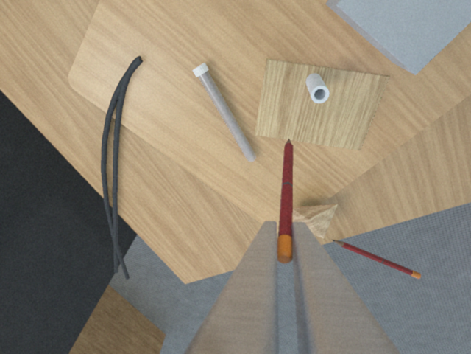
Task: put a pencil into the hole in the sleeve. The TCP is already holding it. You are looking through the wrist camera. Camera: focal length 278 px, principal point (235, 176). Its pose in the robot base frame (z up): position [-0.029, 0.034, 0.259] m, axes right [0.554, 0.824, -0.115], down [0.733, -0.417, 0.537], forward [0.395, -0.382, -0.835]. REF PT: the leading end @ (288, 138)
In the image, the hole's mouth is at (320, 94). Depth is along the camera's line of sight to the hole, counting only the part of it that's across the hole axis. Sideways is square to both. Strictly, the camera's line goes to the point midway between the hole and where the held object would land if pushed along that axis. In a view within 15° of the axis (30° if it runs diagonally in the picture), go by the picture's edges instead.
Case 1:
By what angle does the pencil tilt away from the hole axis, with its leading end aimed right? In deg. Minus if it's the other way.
3

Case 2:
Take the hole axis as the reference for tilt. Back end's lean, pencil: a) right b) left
b

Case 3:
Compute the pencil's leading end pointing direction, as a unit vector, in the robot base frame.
[0.03, 0.05, -1.00]

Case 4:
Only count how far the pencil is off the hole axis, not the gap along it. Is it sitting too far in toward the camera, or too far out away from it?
Too far out away from it

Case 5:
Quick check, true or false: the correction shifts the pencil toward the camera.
True

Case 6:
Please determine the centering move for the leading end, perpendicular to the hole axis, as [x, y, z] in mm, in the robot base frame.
[-19.3, 36.5, 0.0]

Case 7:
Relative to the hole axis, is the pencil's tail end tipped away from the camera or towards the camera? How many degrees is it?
towards, 1°

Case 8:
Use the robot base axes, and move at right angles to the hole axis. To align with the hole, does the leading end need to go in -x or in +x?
-x

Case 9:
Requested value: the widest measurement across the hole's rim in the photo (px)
12 px

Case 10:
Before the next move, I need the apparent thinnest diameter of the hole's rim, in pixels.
10 px

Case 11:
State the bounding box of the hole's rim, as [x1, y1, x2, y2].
[314, 89, 325, 100]

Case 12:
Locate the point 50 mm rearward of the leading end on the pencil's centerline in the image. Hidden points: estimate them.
(287, 169)

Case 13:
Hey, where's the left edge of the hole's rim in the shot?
(314, 96)

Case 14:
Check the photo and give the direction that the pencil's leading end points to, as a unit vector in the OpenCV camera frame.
[0.18, -0.53, 0.83]

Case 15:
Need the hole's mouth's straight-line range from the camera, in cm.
22.7 cm

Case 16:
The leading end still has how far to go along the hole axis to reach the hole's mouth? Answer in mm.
1.9 mm

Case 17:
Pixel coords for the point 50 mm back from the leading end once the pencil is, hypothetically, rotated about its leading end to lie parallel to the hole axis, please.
(292, 170)

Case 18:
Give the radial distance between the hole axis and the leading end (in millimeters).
41.3 mm
